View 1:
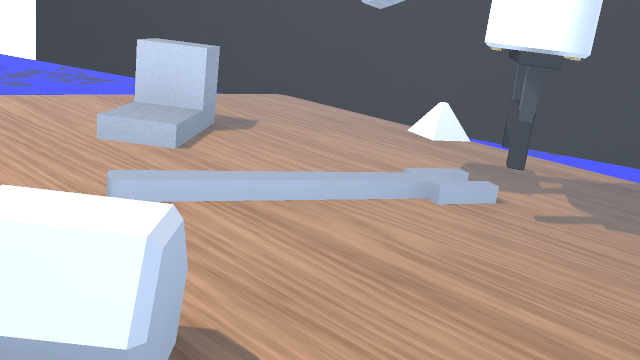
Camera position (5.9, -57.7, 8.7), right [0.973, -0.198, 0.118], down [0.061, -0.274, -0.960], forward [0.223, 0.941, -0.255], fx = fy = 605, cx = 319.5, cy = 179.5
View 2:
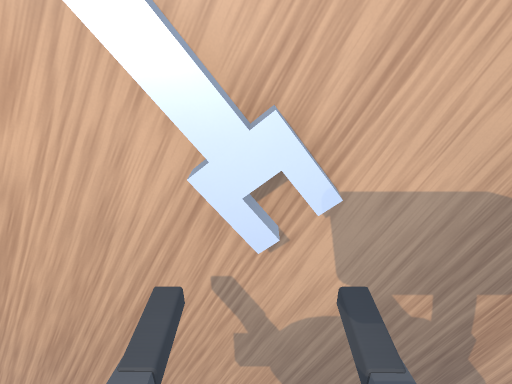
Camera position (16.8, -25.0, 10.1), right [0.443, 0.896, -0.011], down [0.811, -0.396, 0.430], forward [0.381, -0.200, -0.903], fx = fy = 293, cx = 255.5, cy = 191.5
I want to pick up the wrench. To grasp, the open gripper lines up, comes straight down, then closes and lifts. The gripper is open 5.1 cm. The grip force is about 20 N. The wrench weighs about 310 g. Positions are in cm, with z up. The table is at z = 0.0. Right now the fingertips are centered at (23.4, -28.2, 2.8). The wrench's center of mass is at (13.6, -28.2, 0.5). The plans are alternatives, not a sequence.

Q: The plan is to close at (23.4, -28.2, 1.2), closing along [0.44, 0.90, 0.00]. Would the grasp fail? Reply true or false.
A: true

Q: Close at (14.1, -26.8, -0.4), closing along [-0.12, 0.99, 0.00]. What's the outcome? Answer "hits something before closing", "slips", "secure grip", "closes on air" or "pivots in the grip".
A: hits something before closing

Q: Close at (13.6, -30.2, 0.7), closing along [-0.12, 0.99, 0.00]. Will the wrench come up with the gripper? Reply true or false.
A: false

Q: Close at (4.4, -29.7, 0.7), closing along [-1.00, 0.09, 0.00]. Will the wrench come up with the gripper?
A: No.

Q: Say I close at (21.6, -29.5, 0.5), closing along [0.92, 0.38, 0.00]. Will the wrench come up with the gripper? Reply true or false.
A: false

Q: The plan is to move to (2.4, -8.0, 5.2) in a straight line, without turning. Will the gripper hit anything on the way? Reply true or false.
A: true

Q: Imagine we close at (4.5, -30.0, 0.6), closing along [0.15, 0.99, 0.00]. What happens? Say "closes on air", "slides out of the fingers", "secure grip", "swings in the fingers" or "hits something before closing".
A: swings in the fingers

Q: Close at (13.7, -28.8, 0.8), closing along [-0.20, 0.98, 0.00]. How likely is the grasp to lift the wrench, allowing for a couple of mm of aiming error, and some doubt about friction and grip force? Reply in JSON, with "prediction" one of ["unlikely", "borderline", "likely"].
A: {"prediction": "borderline"}
